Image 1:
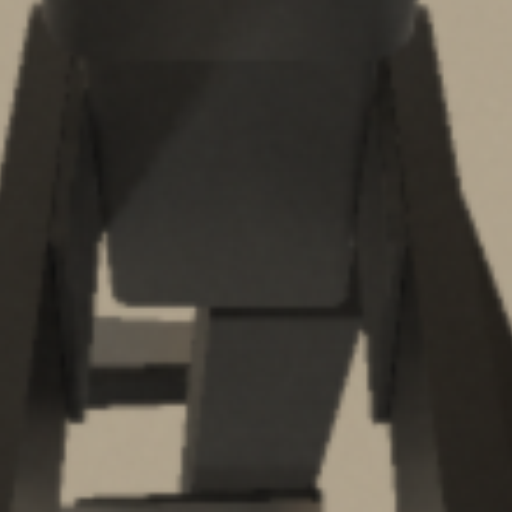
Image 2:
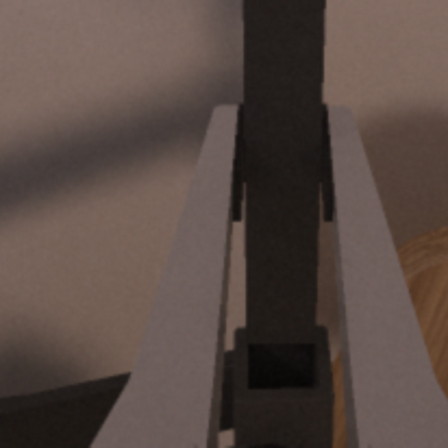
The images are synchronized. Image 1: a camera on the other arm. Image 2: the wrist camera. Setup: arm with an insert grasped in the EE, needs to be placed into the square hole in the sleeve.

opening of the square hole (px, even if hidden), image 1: (229, 209)
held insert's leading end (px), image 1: (283, 250)
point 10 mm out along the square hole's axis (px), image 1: (228, 282)
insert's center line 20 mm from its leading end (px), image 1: (261, 374)
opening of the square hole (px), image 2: (282, 360)
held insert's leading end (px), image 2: (280, 316)
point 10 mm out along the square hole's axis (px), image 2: (282, 310)
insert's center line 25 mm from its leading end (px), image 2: (282, 191)
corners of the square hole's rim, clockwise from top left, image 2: (247, 334), (315, 333), (319, 387), (247, 389)
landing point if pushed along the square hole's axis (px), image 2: (280, 341)
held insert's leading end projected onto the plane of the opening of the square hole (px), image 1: (286, 211)
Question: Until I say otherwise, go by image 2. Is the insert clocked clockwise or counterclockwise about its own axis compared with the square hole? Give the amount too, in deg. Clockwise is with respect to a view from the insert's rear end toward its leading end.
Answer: 2° clockwise
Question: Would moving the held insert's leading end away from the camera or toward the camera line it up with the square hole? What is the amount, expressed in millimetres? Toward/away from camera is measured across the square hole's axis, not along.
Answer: 3.8 mm toward
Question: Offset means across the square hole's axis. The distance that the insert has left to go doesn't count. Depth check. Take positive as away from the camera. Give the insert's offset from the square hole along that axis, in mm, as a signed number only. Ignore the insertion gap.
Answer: +3.8
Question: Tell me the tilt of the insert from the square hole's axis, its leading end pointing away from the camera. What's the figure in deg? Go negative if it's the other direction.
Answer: +3
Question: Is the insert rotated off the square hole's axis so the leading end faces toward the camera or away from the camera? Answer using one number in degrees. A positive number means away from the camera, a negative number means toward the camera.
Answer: +3
